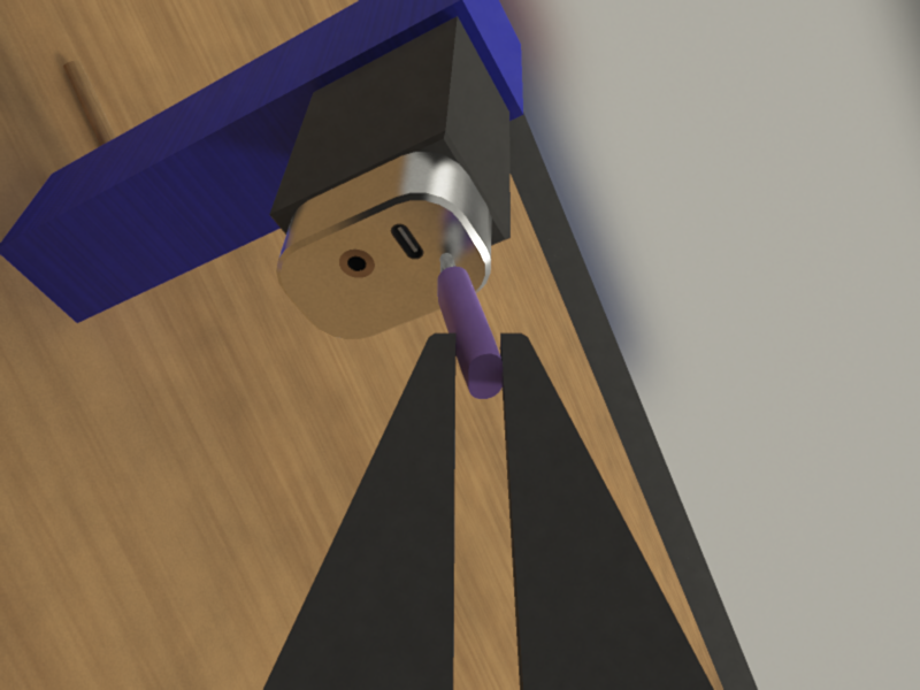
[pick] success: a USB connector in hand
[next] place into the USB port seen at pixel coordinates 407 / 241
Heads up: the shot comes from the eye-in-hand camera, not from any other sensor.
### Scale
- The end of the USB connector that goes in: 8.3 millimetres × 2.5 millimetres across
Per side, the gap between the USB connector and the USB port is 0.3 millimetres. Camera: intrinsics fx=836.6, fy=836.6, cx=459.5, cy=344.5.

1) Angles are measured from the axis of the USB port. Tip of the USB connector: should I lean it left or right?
Right.
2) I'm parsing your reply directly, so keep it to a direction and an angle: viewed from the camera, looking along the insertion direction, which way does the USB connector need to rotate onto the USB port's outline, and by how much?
counterclockwise 29°
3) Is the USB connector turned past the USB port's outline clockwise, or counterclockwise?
clockwise
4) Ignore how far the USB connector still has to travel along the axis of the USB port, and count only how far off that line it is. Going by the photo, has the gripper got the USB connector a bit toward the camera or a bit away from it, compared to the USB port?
A bit away from the camera, 5 mm.
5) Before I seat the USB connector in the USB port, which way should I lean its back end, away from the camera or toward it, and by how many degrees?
Away from the camera, by 9 degrees.
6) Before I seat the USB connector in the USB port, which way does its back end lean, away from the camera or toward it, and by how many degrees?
Toward the camera, by 9 degrees.
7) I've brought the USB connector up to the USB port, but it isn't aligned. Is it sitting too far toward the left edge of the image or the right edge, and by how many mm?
The right edge, 9 mm
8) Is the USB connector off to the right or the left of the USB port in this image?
The right
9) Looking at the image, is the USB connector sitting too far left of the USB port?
No
